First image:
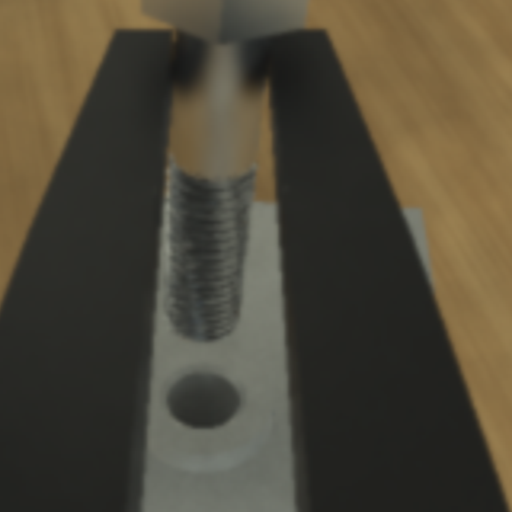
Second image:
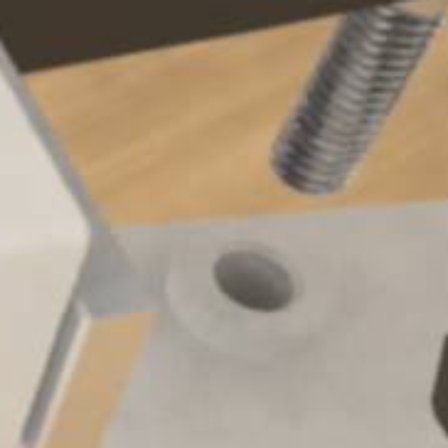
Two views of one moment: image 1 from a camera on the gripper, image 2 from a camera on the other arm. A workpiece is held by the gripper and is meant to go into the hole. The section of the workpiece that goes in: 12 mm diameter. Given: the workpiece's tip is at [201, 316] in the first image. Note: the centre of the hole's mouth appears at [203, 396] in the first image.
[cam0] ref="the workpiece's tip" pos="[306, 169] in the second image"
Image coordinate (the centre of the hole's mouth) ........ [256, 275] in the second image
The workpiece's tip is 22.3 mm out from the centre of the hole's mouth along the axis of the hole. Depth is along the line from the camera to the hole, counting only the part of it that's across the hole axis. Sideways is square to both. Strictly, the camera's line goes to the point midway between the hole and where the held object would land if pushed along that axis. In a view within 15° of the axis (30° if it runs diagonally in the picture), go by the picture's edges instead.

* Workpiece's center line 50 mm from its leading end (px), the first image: [221, 46]
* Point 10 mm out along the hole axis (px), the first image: [203, 362]
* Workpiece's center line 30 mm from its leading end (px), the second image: [396, 6]
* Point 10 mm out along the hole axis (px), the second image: [278, 230]
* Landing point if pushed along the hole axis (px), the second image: [254, 274]
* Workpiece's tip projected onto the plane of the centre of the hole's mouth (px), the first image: [201, 397]
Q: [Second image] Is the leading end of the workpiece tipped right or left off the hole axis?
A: Left
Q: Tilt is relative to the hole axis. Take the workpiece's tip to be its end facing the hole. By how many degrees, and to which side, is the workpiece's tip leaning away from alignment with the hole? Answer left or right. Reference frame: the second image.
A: 2 degrees, left
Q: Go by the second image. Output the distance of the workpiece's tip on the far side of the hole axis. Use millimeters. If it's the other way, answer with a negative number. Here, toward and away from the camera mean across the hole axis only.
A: 0.1
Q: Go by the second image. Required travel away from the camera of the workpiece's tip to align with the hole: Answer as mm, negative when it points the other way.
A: -0.1
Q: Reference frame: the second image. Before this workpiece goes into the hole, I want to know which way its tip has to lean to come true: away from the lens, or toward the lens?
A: Toward the lens
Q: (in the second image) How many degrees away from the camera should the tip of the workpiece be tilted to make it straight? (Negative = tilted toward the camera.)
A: -2°
